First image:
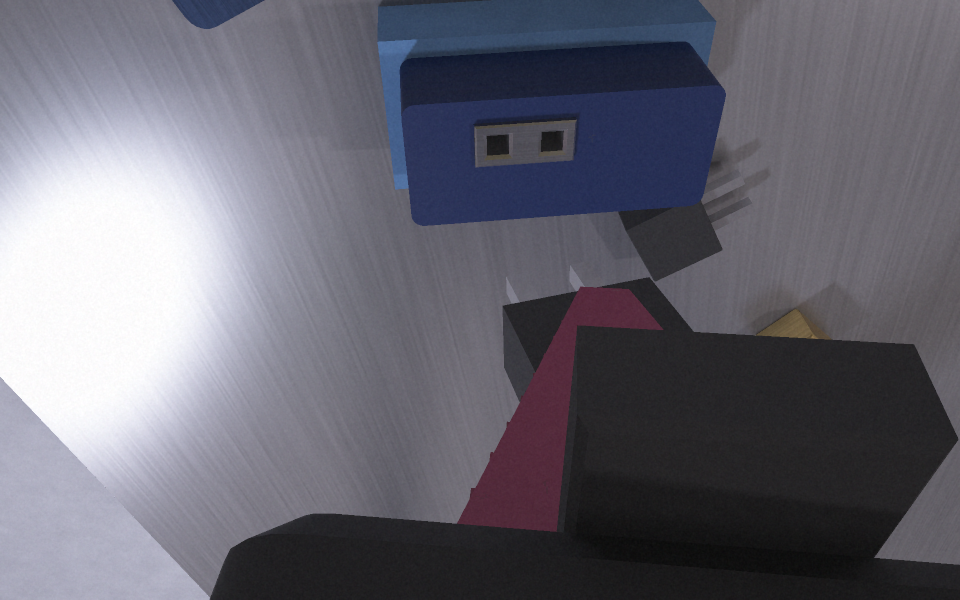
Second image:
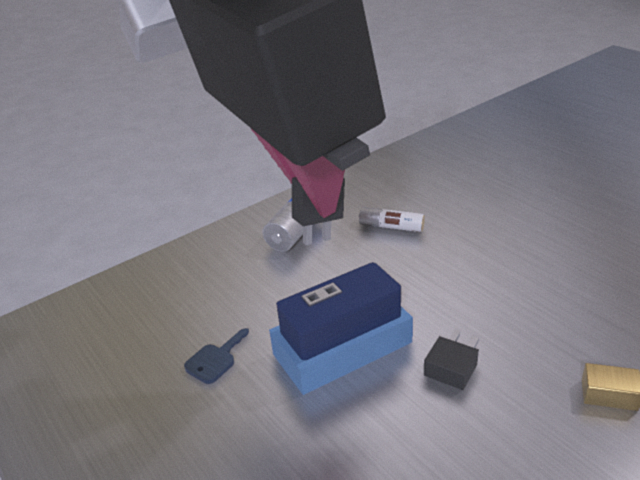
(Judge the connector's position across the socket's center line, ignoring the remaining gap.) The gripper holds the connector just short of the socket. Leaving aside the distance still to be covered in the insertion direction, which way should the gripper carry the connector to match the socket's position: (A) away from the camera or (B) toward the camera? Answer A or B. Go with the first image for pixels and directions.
B
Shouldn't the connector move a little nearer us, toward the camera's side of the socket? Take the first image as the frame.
Yes
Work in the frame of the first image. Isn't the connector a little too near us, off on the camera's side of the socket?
No
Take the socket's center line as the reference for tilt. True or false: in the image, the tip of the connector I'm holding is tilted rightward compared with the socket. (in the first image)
False
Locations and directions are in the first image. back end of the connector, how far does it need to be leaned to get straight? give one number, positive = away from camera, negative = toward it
+4°
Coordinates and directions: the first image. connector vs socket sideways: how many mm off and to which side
2.5 mm, left
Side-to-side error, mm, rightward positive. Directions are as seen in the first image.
-2.5 mm
